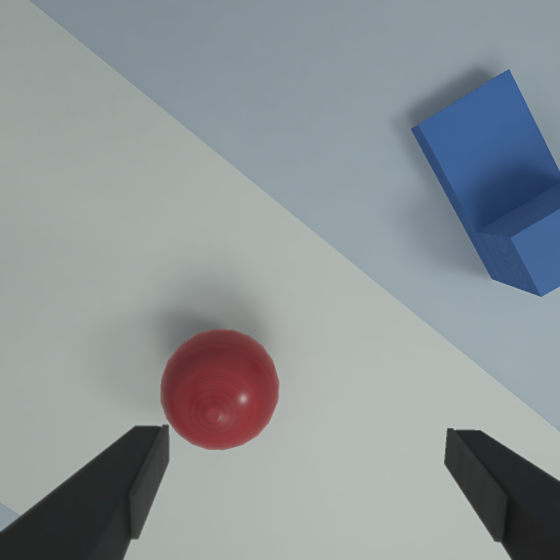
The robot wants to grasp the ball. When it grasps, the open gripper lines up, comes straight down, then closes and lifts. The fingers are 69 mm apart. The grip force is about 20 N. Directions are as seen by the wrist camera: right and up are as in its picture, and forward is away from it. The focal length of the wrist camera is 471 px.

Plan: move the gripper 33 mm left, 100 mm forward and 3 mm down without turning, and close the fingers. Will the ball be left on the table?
No

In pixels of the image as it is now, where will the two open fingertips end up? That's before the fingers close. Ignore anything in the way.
(149, 374) and (298, 376)

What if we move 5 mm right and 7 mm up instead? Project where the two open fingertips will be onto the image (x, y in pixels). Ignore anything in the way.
(188, 415) and (463, 419)

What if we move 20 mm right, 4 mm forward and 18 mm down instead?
(249, 505) and (515, 508)

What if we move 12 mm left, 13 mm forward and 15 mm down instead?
(136, 479) and (384, 481)

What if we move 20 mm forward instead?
(186, 418) and (420, 421)
